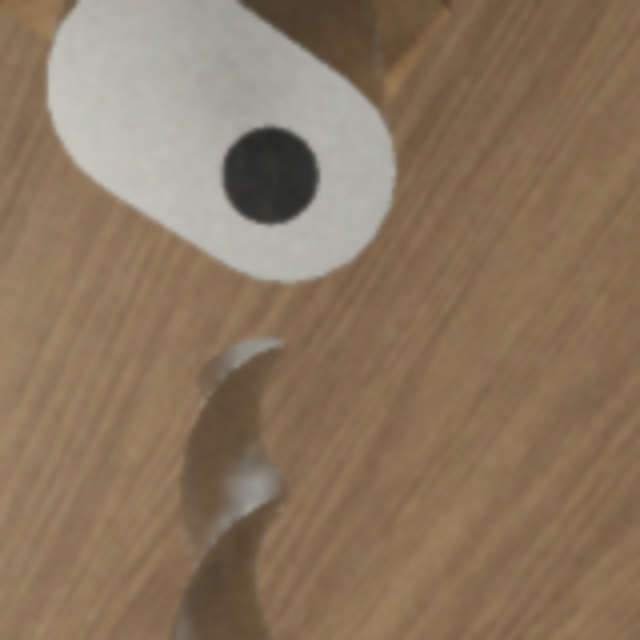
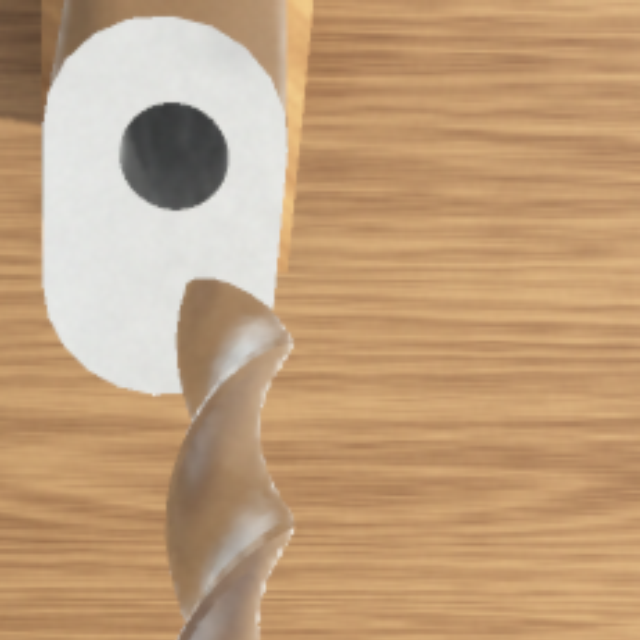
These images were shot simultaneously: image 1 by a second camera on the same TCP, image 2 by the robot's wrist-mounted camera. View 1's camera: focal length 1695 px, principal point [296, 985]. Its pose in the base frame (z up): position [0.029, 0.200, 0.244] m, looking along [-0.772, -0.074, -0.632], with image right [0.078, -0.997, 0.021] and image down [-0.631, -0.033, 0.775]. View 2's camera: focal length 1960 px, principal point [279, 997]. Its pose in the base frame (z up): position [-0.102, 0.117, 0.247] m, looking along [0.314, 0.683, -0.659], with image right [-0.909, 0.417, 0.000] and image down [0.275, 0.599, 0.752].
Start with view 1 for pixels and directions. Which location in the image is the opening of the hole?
[270, 176]
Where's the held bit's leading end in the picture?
[240, 366]
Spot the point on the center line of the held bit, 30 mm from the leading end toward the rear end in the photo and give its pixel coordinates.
[232, 551]
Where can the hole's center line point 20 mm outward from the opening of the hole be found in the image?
[272, 273]
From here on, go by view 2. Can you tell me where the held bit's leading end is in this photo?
[235, 313]
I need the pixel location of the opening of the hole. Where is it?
[173, 157]
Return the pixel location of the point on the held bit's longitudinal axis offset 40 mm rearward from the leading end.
[228, 611]
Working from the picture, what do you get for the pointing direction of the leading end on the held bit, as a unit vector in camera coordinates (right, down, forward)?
[0.00, -0.77, 0.64]
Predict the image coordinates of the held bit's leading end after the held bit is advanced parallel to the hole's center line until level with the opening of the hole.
[240, 160]
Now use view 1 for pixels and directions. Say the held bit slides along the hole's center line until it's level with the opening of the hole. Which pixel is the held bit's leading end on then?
[240, 226]
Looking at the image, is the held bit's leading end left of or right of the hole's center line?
Left
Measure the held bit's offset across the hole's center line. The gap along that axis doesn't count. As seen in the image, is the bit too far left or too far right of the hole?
Too far left
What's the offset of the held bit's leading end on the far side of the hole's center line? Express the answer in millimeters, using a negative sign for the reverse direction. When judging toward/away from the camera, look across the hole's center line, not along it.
+5.4
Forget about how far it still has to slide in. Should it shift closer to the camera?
Yes
